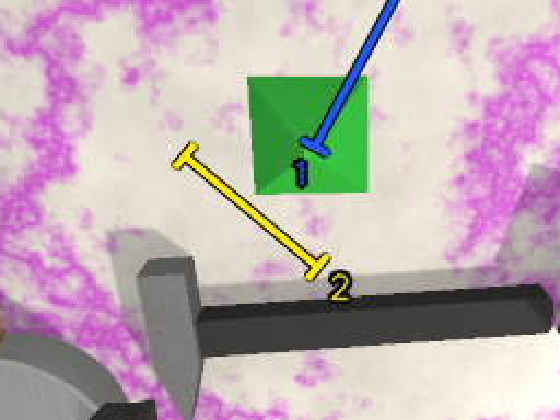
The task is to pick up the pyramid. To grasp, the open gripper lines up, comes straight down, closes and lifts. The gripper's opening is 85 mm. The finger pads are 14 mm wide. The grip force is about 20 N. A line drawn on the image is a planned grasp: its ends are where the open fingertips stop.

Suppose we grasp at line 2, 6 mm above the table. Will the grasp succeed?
No
